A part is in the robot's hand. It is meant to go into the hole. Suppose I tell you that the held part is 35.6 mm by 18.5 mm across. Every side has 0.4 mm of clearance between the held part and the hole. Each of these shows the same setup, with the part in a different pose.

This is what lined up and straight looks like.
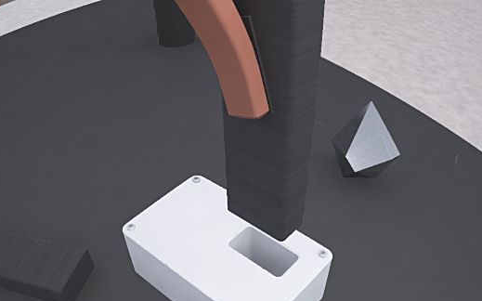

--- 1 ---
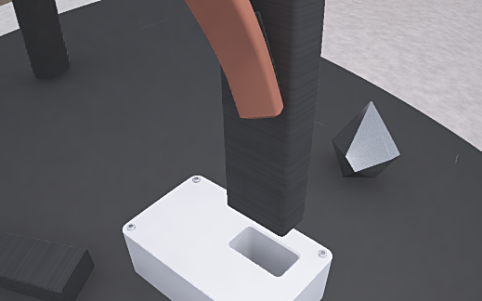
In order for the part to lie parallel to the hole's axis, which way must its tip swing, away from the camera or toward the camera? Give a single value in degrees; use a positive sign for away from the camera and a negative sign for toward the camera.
0.0
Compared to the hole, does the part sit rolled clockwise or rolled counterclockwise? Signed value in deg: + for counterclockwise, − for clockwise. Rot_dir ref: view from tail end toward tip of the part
0.0
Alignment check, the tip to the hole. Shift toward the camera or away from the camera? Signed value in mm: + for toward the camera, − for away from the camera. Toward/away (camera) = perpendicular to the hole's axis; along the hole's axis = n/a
0
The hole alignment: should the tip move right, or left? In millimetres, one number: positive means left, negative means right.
0
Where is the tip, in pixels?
(264,210)

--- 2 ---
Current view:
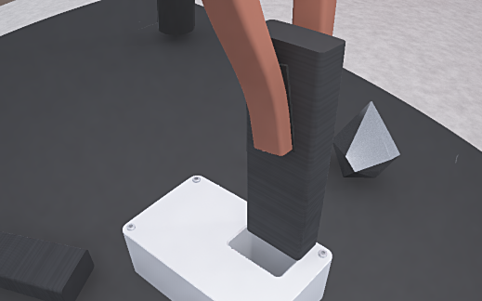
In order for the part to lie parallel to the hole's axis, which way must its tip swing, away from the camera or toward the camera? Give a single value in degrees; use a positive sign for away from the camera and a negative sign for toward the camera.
0.0
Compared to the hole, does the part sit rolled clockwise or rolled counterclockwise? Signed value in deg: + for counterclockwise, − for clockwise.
0.0
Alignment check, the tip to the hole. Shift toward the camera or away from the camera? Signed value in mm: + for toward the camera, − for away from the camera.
6
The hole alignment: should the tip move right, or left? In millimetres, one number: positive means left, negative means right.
9
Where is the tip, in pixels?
(281,235)

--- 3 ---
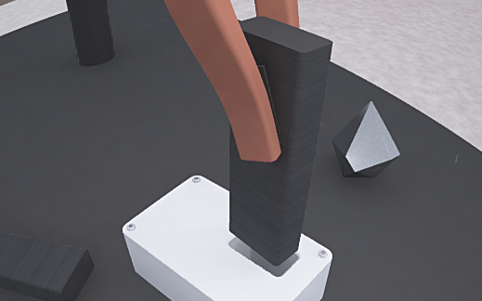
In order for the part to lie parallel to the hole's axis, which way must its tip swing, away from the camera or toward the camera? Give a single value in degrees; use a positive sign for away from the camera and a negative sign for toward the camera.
-0.3
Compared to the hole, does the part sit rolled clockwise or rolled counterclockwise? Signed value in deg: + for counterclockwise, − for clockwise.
-4.5
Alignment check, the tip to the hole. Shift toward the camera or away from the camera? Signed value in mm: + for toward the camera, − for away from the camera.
0
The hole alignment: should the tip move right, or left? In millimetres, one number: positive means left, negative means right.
0
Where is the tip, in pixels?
(263,238)

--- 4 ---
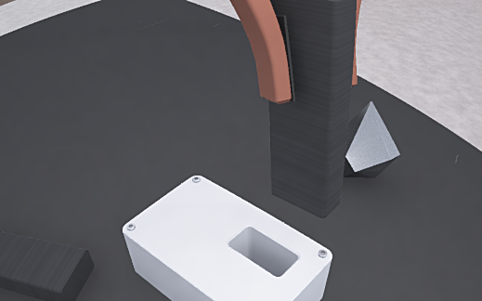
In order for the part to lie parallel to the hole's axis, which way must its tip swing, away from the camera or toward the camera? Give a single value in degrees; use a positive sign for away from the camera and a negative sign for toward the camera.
2.1
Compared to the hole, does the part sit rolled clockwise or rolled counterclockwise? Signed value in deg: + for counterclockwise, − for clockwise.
0.6
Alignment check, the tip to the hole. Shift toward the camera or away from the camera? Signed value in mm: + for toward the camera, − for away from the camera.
26
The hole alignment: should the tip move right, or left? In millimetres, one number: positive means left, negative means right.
20
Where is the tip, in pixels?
(305,197)

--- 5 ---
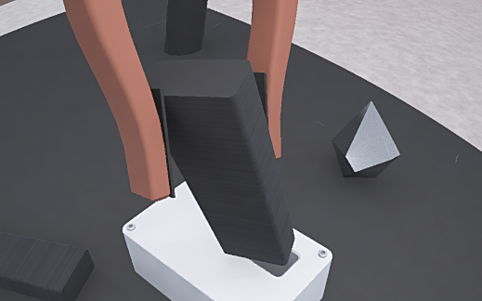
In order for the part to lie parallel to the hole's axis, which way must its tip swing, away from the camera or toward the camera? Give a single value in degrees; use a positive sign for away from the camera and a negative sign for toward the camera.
-12.6
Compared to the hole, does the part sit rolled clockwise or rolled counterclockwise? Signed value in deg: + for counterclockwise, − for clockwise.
20.1
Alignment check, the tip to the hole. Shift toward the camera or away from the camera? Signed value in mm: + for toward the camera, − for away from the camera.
-3
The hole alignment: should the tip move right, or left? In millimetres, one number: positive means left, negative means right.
-2
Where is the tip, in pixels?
(258,244)

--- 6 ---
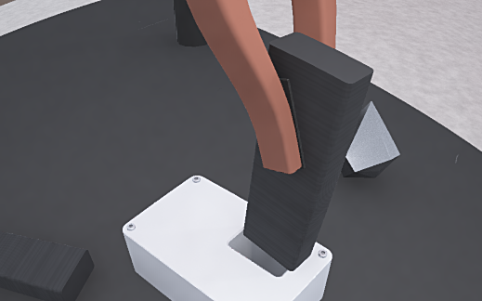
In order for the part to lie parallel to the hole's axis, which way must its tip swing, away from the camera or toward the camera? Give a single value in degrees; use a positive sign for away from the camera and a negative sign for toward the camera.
-4.3
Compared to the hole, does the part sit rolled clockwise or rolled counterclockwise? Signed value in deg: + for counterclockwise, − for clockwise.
-1.7
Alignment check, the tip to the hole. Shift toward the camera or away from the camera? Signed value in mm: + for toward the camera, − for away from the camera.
2
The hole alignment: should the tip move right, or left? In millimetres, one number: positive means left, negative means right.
7
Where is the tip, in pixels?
(277,243)

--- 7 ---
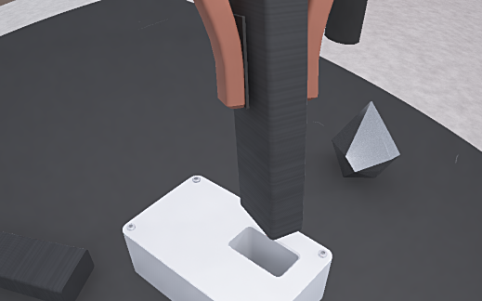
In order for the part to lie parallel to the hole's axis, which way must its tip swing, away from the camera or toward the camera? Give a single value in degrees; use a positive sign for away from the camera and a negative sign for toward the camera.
5.7
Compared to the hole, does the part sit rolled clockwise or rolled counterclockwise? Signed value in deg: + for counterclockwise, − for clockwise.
-22.6
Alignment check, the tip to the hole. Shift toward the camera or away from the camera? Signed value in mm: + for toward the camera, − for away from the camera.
6
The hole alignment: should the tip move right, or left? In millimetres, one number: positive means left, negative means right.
3
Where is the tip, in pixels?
(270,215)
